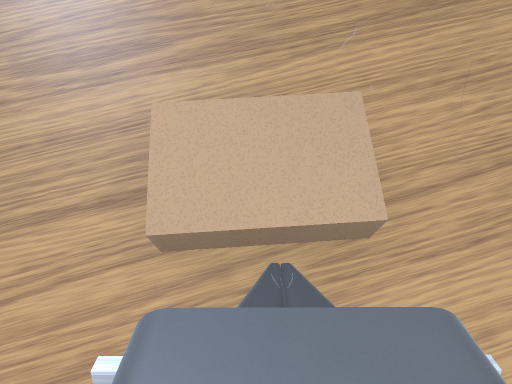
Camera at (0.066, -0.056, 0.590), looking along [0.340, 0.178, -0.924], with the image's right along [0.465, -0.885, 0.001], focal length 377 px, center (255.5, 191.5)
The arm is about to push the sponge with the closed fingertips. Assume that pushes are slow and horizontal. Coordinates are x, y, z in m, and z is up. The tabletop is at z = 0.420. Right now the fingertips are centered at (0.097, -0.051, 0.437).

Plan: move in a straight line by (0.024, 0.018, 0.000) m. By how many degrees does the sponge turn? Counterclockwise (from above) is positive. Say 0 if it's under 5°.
0
